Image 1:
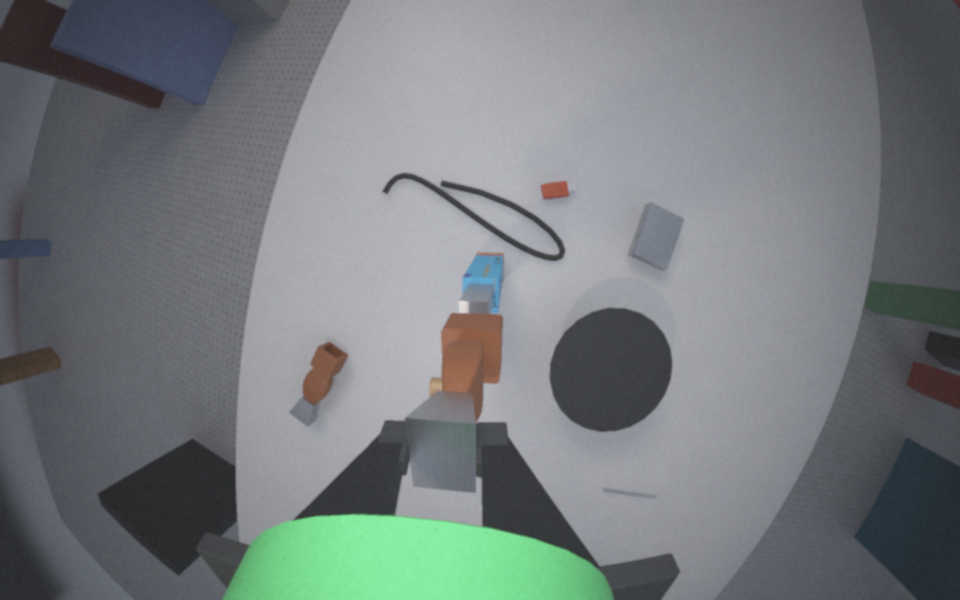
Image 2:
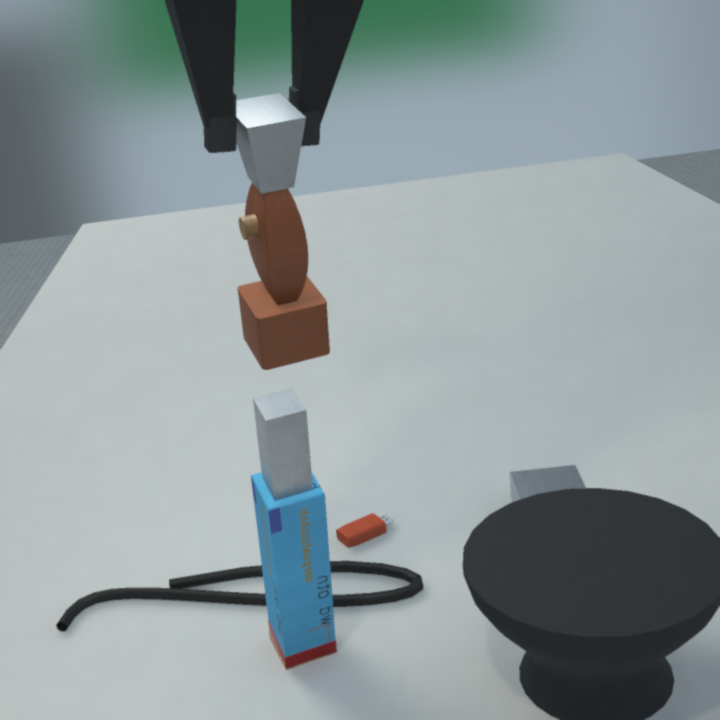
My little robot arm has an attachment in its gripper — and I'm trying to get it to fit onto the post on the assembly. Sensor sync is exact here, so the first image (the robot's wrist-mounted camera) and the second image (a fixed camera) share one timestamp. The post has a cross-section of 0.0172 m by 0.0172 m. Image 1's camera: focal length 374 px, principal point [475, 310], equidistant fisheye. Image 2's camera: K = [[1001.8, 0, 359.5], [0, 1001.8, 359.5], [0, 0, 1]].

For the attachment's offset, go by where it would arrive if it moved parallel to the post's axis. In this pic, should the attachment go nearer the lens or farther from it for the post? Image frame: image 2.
Farther
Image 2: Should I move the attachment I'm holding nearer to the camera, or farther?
I should move it farther.
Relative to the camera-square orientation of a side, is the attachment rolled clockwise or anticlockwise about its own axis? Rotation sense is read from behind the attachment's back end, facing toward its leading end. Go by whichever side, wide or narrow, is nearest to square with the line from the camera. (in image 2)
Anticlockwise
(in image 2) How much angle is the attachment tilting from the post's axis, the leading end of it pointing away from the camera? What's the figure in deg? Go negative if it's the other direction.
0
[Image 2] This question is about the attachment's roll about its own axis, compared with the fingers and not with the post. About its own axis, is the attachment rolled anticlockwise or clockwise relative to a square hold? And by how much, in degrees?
0 degrees
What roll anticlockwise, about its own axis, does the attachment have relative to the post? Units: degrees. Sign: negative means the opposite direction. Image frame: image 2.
0
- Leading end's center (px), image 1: [476, 338]
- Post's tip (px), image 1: [473, 315]
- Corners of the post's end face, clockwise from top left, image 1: [459, 301], [488, 301], [488, 329], [459, 328]
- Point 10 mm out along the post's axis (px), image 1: [471, 321]
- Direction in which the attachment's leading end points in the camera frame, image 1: [0.11, -0.31, 0.94]
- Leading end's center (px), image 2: [286, 345]
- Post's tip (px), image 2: [279, 403]
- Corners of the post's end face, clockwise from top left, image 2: [252, 397], [292, 387], [306, 409], [265, 420]
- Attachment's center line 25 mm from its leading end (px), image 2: [280, 289]
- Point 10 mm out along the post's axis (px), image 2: [277, 383]
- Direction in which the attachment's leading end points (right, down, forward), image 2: [0.04, 0.84, 0.55]
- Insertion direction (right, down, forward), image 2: [0.04, 0.84, 0.55]
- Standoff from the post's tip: 28.3 mm
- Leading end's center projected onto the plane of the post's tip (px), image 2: [291, 404]
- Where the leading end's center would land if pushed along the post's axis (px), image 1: [481, 319]
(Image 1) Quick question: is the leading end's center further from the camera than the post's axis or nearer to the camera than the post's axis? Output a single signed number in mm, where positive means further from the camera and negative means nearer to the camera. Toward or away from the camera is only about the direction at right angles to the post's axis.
1.3
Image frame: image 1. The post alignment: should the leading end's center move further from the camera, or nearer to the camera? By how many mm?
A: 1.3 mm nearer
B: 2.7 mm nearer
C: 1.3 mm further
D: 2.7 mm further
A
